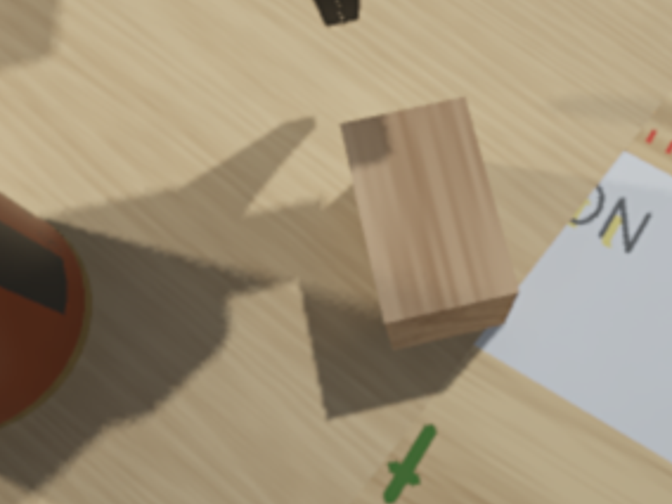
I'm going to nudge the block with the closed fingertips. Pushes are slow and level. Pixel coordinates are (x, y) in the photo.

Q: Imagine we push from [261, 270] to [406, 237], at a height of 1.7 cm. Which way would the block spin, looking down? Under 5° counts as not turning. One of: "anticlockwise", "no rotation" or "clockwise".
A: no rotation

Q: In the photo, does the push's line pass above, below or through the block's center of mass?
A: Through it
